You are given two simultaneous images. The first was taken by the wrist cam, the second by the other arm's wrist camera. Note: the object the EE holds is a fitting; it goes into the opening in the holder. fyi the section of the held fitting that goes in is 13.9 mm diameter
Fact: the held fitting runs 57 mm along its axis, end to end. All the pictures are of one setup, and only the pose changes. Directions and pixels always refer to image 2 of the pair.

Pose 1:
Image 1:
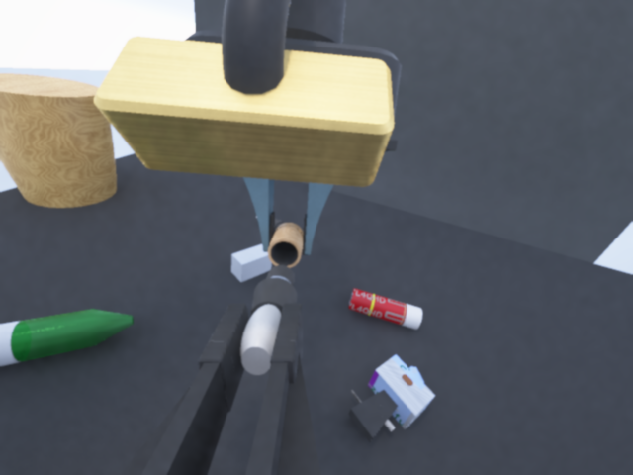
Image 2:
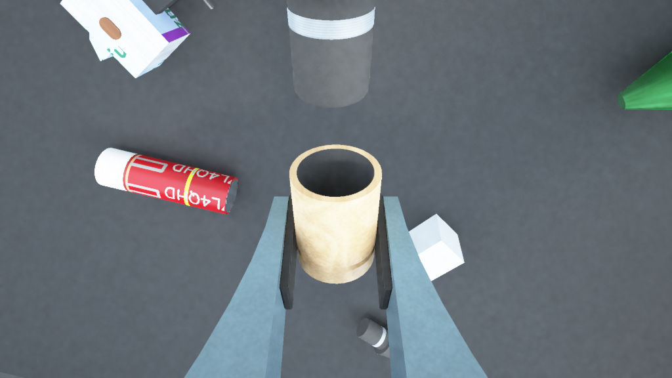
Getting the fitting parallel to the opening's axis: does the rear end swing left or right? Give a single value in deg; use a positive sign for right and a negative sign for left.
0

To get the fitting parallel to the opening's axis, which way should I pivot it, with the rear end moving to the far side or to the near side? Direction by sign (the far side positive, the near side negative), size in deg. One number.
3

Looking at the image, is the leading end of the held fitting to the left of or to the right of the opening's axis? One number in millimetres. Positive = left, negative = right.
0.6

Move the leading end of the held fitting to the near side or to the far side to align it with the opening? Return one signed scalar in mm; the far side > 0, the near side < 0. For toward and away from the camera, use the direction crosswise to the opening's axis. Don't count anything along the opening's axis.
-5.0

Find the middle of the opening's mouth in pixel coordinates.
[335, 170]

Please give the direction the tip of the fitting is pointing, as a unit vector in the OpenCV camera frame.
[0.00, 0.72, 0.70]

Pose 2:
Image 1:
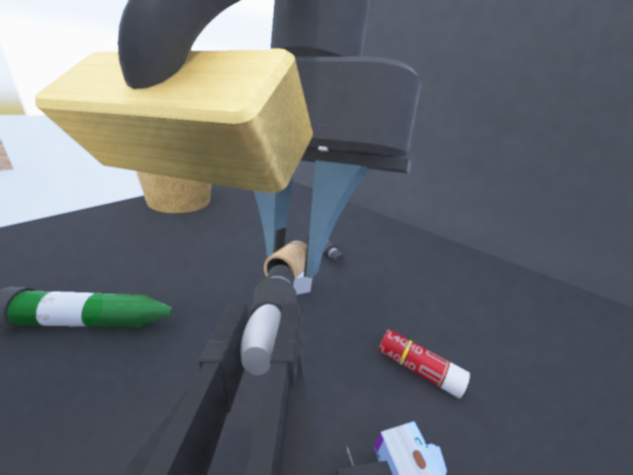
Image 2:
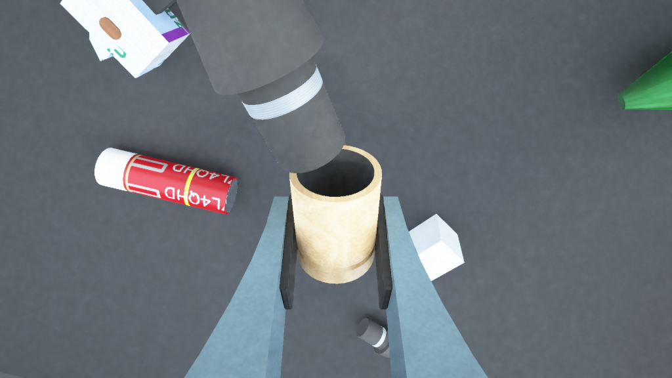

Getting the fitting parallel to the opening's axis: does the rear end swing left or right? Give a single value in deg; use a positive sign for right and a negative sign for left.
20

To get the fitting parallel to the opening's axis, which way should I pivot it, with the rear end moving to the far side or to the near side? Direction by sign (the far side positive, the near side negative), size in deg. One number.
-2

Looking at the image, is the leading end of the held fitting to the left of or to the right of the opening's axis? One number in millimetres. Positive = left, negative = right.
4.4

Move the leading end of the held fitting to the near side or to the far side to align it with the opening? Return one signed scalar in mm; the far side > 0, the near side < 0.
0.2

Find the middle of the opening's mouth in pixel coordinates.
[335, 170]

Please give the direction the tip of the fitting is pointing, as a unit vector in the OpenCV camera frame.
[0.35, 0.72, 0.60]

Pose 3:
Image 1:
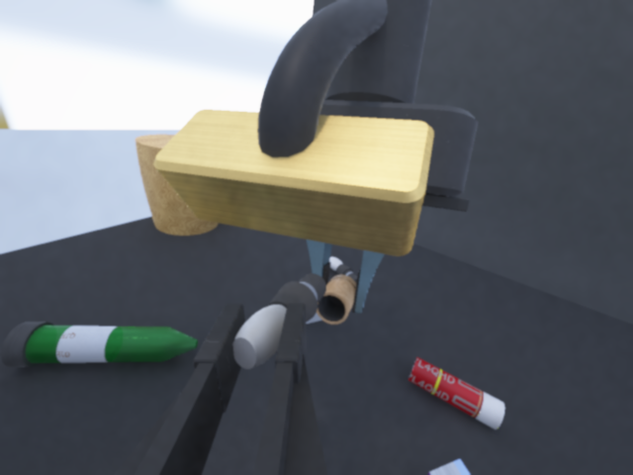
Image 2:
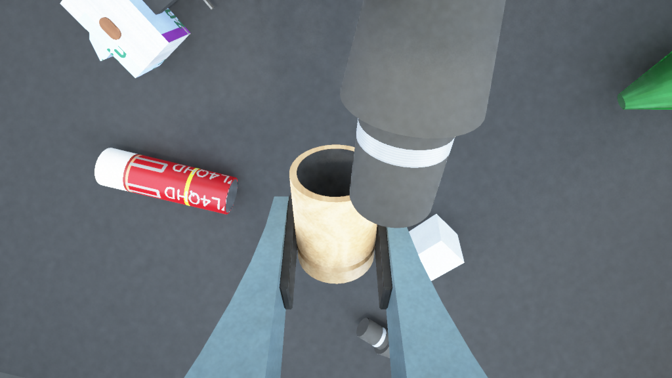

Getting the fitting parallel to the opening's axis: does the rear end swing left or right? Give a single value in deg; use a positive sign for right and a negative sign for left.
-4

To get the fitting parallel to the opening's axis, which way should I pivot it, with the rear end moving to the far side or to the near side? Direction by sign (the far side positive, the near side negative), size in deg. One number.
-1

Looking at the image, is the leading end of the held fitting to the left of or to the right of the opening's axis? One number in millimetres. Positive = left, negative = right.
-10.2

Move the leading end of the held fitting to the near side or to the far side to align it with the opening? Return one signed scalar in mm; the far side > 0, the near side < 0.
12.6

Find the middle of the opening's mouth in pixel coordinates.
[335, 170]

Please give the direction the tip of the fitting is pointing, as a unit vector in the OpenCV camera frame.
[-0.07, 0.76, 0.65]

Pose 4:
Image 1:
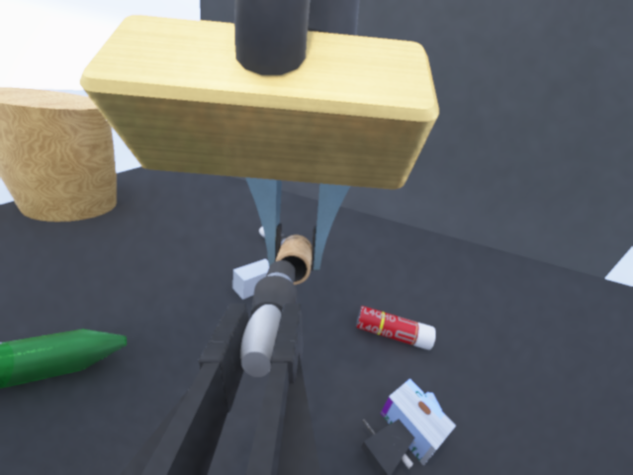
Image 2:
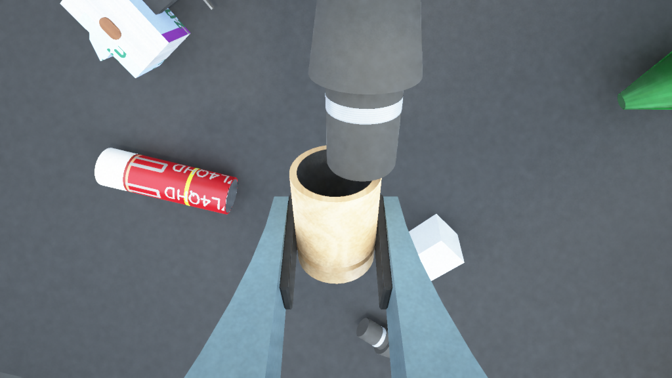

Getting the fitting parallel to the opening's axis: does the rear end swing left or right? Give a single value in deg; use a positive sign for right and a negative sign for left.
0

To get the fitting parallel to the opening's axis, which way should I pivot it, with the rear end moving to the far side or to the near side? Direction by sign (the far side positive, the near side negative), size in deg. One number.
-5

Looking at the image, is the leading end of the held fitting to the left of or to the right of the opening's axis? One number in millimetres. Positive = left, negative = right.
-5.1

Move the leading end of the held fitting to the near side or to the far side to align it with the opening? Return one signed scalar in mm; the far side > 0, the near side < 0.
-1.4

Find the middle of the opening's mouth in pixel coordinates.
[335, 170]

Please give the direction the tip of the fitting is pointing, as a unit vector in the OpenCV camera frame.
[0.00, 0.81, 0.59]

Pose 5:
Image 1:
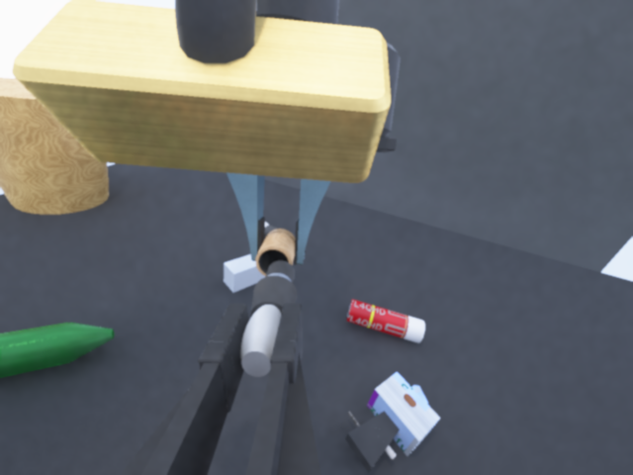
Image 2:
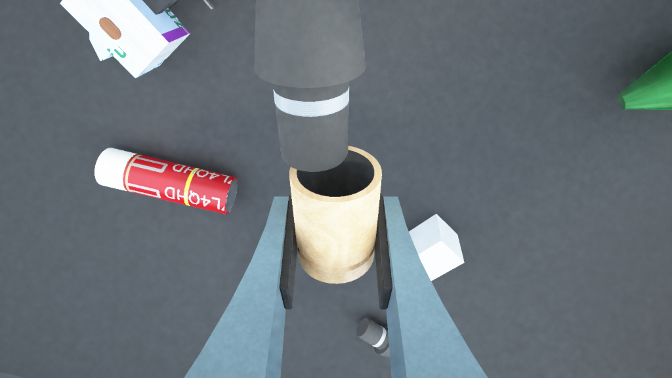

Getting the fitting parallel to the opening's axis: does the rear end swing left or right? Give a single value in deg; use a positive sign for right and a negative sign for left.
0

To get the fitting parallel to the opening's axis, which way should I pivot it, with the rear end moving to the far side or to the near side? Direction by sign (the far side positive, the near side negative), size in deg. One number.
-3

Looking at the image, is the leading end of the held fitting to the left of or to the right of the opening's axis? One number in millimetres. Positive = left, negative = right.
4.2

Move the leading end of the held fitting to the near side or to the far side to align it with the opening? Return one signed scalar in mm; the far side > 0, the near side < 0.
-4.2

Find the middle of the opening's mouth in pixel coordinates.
[335, 170]

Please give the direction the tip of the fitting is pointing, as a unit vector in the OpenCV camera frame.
[0.00, 0.79, 0.62]

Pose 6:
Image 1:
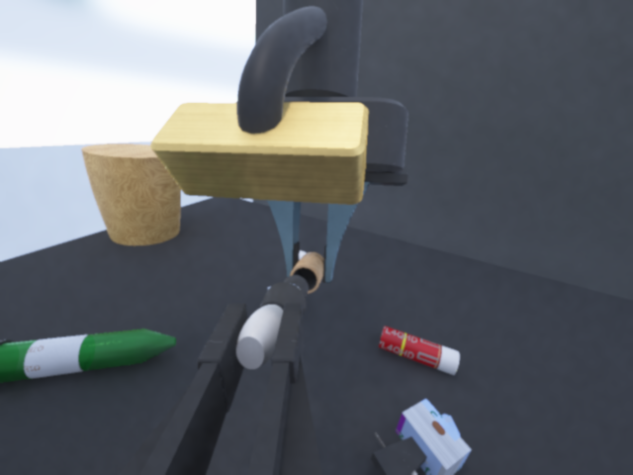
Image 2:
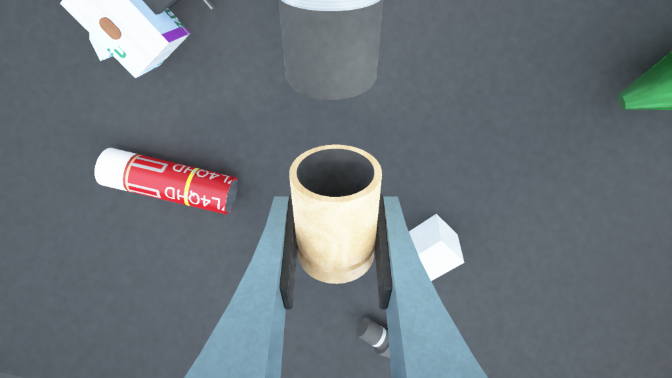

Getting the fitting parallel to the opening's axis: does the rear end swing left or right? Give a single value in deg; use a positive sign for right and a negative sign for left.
0

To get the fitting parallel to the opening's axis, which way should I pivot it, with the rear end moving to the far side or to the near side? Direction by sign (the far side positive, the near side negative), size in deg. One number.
3

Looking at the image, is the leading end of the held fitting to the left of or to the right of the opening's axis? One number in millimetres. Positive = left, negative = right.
0.6

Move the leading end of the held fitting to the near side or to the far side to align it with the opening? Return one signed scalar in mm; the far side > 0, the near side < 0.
5.3

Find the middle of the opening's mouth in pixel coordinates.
[335, 170]

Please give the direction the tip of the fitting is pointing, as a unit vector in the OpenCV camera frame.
[0.00, 0.72, 0.69]
